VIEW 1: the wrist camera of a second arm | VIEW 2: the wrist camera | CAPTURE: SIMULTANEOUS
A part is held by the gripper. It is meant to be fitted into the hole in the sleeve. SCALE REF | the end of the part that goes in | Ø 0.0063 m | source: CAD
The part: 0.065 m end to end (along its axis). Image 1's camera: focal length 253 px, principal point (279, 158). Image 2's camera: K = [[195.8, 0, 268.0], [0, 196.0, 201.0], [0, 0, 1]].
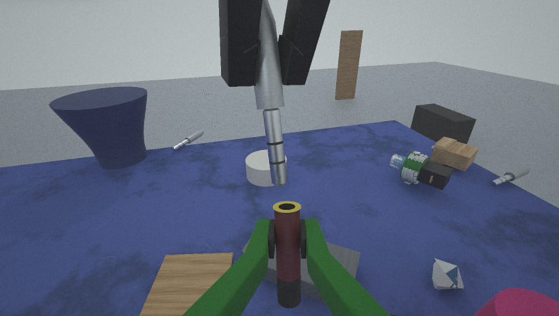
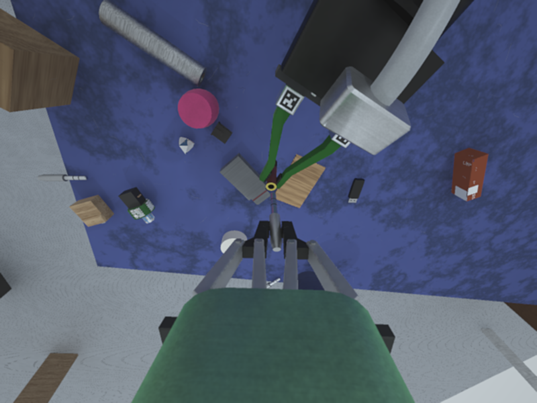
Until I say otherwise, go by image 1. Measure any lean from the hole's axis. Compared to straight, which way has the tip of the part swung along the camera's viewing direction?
Away from the camera
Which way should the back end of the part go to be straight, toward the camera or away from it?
Away from the camera, by 3°.
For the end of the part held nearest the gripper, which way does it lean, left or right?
left
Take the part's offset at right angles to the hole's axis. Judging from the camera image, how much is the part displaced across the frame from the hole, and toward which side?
2.6 mm toward the left
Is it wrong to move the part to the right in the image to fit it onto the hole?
No
